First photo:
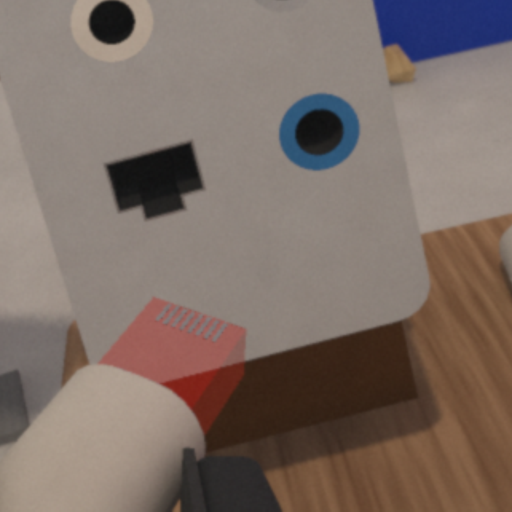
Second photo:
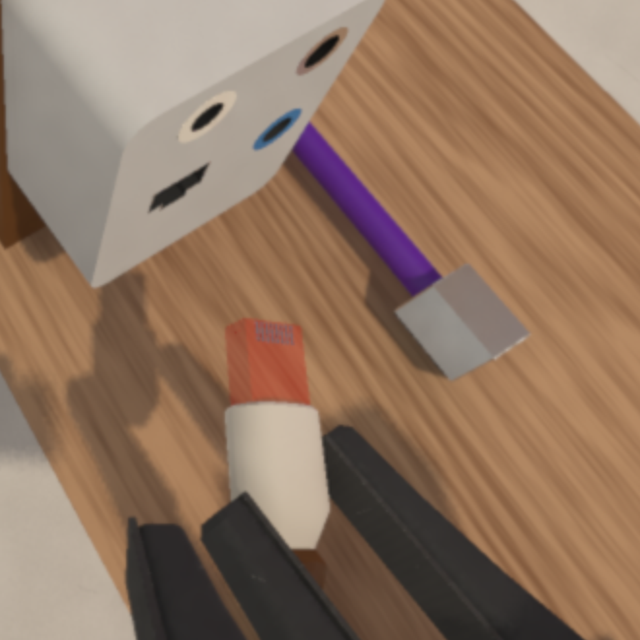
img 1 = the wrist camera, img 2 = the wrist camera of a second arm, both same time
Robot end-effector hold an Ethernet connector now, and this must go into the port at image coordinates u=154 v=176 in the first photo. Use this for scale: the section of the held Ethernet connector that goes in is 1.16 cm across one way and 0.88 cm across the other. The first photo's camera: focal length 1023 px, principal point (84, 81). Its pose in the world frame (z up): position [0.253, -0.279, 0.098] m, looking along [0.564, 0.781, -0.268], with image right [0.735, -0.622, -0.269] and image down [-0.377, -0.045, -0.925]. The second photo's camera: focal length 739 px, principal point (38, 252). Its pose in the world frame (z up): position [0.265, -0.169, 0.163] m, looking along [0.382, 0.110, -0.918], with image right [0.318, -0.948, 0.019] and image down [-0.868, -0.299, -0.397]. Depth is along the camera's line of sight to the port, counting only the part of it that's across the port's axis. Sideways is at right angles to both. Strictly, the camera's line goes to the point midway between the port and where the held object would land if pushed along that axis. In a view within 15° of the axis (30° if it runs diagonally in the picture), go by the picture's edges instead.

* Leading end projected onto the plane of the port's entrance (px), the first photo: (172, 234)
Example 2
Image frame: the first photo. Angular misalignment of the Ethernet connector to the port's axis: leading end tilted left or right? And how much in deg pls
34° right
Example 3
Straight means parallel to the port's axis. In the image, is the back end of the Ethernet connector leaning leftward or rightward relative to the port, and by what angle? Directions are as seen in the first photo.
Leftward, 34°
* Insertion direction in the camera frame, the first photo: [-0.03, -0.27, 0.96]
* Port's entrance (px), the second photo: (178, 188)
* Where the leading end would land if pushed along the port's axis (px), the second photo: (170, 209)
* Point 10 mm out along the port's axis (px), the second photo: (212, 230)
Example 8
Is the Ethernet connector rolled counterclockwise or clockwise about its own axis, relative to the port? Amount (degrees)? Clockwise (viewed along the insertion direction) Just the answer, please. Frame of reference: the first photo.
17° clockwise
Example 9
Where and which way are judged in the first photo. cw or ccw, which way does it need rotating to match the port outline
ccw
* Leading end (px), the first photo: (199, 334)
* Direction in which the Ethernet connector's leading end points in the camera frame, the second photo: [0.02, -0.92, 0.38]
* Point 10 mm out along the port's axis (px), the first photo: (162, 204)
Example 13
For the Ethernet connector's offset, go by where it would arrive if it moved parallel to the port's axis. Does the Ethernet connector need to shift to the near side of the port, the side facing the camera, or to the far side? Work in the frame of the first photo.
near
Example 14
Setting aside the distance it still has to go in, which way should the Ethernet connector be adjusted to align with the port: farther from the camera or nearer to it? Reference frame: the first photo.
Nearer
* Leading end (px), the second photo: (262, 326)
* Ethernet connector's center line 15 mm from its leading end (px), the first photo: (137, 417)
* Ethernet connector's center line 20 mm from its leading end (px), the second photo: (273, 438)
